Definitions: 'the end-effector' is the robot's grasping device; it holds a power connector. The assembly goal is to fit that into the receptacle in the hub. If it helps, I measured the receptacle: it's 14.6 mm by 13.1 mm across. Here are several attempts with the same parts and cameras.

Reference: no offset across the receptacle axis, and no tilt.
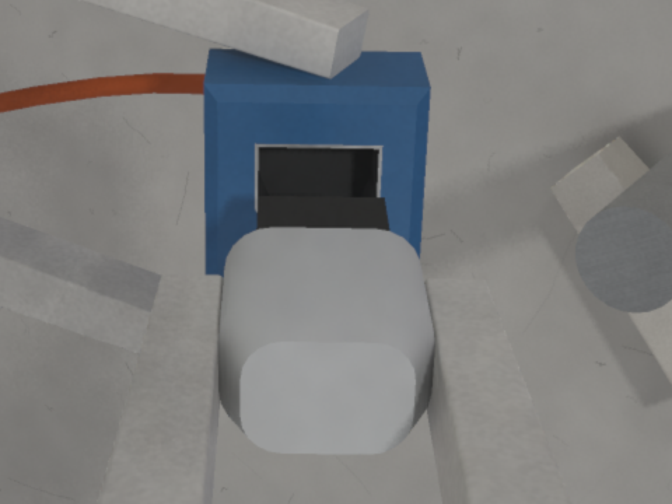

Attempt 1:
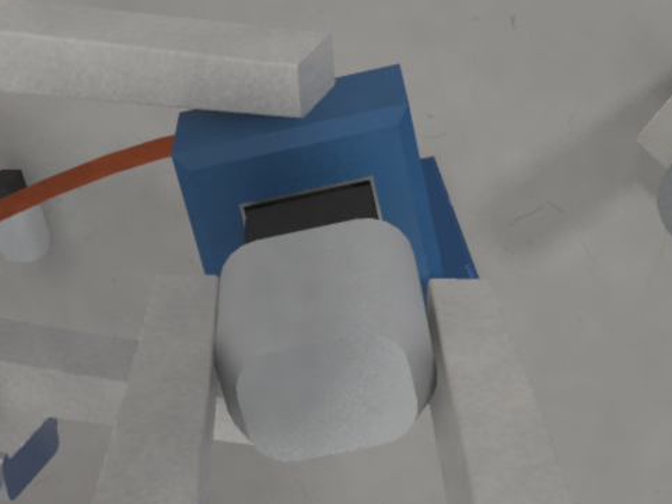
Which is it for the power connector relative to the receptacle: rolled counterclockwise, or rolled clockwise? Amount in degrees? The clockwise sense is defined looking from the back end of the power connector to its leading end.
0 degrees
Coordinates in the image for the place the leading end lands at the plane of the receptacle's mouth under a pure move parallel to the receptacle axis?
[319, 244]
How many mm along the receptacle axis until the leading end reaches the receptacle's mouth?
1.0 mm

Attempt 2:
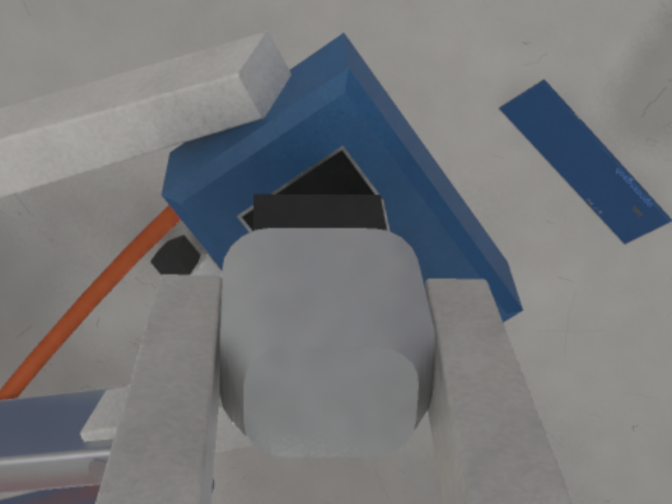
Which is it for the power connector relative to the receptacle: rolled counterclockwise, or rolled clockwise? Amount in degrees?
Clockwise, 37 degrees
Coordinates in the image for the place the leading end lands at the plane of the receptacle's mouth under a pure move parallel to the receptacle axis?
[313, 213]
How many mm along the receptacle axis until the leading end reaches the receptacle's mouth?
8.9 mm

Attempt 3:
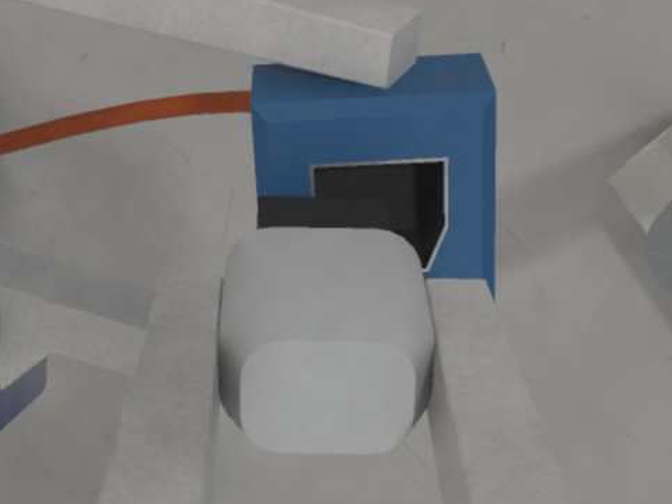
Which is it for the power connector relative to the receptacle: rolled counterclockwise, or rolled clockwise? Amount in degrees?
Clockwise, 4 degrees
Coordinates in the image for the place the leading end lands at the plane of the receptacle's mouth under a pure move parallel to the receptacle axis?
[319, 243]
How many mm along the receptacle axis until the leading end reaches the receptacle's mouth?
1.2 mm

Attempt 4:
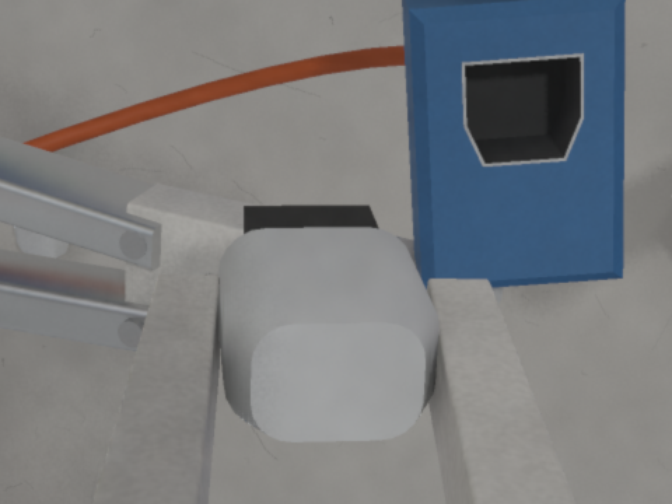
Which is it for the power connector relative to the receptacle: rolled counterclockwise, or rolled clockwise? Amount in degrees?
Clockwise, 5 degrees
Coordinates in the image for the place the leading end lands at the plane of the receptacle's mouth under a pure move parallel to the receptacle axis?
[304, 188]
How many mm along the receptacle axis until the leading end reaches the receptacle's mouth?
26.1 mm

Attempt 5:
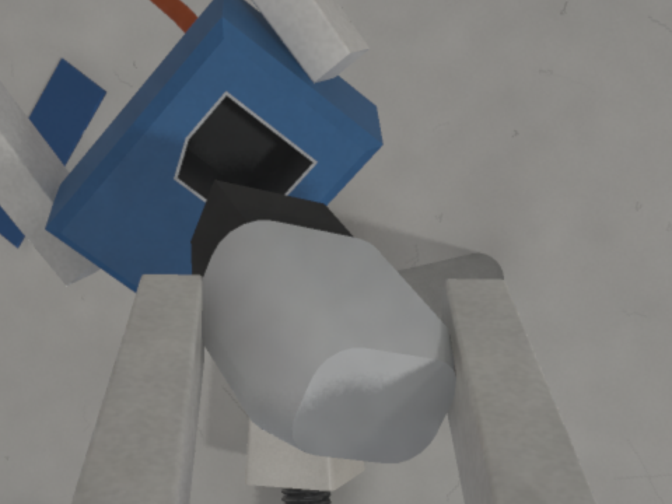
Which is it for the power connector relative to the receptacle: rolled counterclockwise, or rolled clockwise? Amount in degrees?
Counterclockwise, 18 degrees
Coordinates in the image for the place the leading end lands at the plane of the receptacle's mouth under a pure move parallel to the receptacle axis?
[253, 142]
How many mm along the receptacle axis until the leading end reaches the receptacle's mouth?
29.3 mm

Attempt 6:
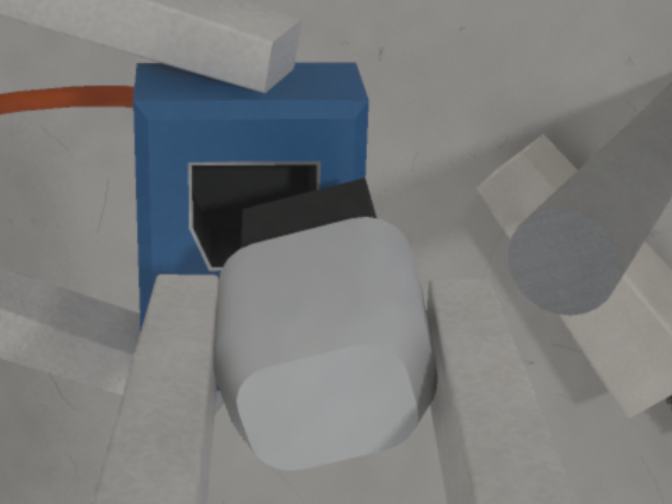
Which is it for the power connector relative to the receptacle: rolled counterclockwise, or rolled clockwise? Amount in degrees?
Counterclockwise, 17 degrees
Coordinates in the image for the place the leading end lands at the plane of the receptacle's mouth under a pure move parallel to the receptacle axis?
[313, 212]
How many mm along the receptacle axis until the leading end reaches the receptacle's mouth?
8.3 mm

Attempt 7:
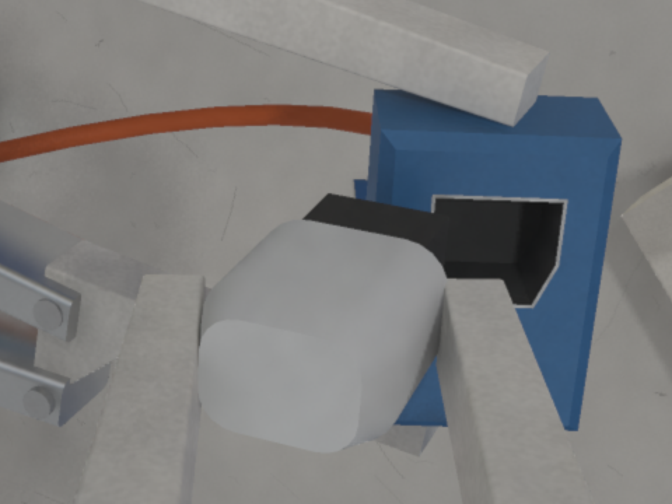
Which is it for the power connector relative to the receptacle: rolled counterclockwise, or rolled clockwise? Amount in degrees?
Clockwise, 1 degree
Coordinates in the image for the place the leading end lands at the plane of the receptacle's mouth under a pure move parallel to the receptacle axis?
[382, 245]
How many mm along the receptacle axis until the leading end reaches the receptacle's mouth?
2.6 mm
